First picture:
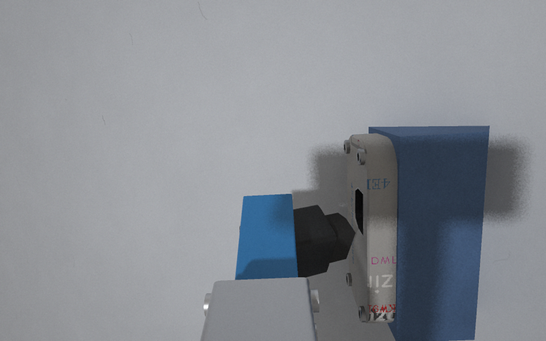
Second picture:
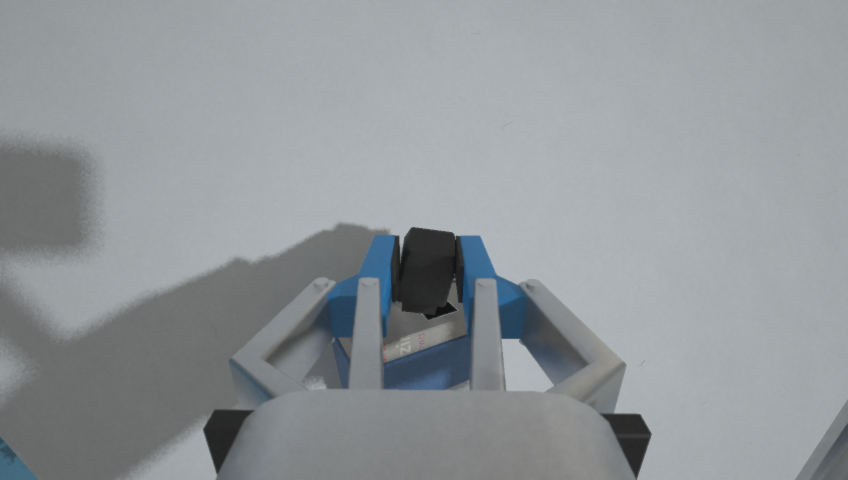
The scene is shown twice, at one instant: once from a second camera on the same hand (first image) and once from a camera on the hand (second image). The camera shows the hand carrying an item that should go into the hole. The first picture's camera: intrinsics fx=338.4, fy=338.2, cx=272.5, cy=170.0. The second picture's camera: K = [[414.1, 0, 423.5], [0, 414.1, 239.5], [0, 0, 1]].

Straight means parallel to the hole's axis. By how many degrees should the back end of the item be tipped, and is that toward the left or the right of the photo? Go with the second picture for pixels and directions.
8°, toward the left.
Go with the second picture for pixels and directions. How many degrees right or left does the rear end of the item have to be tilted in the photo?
8° left.
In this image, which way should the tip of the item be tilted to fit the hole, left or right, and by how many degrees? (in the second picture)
Right, 8 degrees
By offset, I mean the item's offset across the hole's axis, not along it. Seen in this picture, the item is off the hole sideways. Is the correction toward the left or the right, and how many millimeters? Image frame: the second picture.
Toward the right, 8.0 mm
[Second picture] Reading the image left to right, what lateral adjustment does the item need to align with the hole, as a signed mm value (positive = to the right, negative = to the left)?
+8.0 mm
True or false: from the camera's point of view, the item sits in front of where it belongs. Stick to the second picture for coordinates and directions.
True
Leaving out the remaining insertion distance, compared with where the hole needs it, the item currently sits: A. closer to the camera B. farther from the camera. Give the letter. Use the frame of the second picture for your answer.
A
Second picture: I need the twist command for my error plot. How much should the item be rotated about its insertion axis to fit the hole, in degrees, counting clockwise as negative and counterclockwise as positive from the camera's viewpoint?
29°
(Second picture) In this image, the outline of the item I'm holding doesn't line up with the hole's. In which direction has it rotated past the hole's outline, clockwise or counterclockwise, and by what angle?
Clockwise, 29°.
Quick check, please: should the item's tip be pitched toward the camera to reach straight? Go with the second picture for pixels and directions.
Yes
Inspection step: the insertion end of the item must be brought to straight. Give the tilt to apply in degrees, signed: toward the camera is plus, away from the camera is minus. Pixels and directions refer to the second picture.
19°
